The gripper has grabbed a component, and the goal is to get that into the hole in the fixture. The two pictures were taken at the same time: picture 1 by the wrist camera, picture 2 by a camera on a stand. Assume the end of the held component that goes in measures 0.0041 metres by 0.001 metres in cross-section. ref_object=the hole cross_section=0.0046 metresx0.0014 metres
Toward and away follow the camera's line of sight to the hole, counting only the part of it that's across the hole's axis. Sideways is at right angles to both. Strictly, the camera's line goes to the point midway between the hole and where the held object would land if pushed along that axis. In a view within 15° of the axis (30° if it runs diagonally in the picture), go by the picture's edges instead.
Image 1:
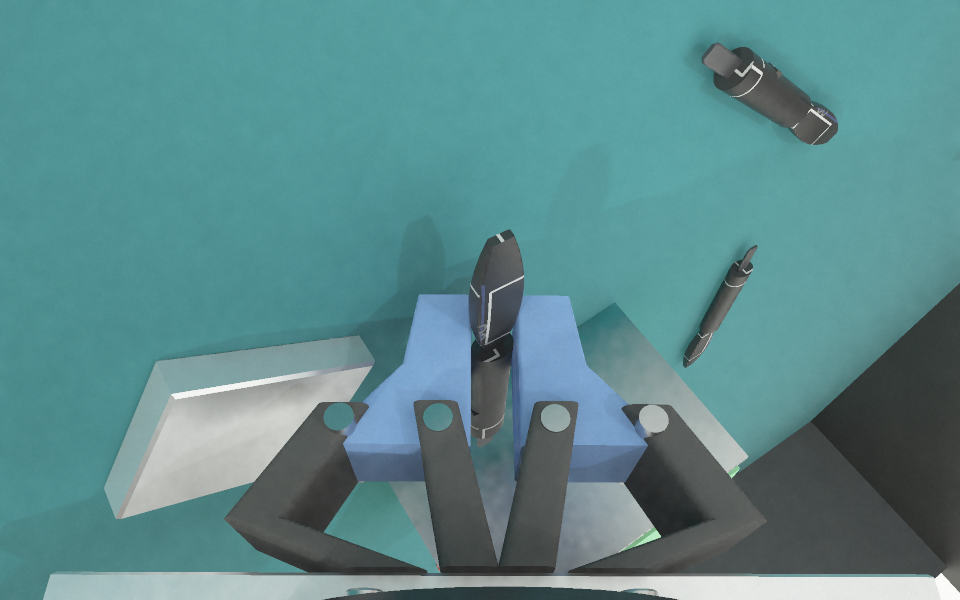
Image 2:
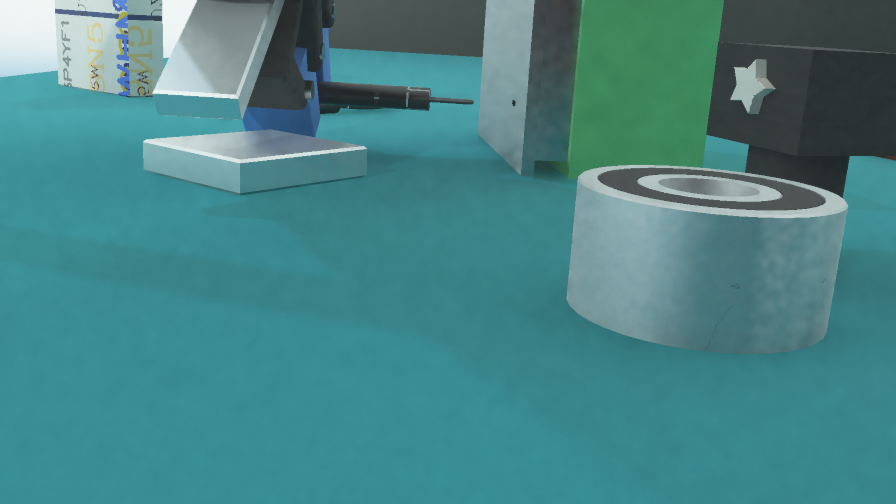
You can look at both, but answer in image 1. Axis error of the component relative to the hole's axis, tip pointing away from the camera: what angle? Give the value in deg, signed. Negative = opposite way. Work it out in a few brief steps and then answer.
Tip at (484, 443)
50 mm back along its center line: (492, 344)
If it were straight, that would be at (454, 367)
The difference has a component of 4.9 px away from the camera
At about 5.14 px/mm, that's 4.9 / 5.14 = 1.0 mm
Its tail end leans asin(1.0 / 50) = 1° that way, so its tip points towards the camera
Answer: -1

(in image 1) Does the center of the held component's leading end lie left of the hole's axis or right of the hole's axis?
Right

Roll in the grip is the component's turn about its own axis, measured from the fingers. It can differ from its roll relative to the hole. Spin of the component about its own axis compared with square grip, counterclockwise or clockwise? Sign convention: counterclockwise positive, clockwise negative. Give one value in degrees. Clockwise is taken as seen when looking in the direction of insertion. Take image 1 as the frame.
+31

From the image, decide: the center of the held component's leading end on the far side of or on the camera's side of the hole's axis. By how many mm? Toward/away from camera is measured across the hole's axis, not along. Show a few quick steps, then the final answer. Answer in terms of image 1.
Image 1: tip at (484, 443), hole at (462, 475)
Image 2: tip at (473, 102), hole at (513, 103)
Let g be the gap along the axis, d the offset away from image 1's camera, and s the offset to the right in image 1
s ≈ 8.2 mm
In image 1 it looks 3.8 mm out along the axis: 0.26 g + 0.96 d - 0.08 s = 3.8
In image 2 it looks 10.6 mm out along the axis: 0.98 g + 0.04 d + 0.18 s = 10.6
Solving: g = 9.2 mm, d = 2.1 mm
Answer: 2.1 mm to the far side

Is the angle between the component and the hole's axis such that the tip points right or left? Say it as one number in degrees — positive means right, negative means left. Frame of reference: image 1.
-9

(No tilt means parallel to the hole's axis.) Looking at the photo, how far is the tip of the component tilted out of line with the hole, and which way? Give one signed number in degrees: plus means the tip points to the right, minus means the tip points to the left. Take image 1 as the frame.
-9°

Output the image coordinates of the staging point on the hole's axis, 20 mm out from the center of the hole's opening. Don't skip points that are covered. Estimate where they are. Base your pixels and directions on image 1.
(450, 455)

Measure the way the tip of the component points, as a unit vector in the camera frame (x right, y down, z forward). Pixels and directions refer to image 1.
[-0.02, 0.53, 0.85]

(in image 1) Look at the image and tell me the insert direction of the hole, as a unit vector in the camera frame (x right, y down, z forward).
[0.11, 0.45, 0.89]

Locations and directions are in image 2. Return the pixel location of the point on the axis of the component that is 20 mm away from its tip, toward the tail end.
(398, 97)

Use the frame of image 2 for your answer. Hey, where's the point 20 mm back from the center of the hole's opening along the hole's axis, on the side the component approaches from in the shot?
(436, 99)

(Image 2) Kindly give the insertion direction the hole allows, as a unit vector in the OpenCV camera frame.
[0.99, 0.03, 0.11]

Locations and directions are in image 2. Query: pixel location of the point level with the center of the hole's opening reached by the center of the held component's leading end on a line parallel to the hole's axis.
(507, 103)

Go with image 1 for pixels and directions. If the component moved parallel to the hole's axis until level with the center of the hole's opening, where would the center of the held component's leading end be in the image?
(488, 453)
